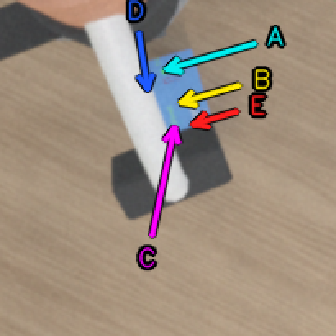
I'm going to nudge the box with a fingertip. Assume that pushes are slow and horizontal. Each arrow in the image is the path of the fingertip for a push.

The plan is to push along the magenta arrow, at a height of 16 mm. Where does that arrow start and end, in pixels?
From (152, 235) to (174, 128)

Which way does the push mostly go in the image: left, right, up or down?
up

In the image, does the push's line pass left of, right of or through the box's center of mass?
Through it

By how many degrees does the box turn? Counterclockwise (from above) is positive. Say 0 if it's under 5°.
0
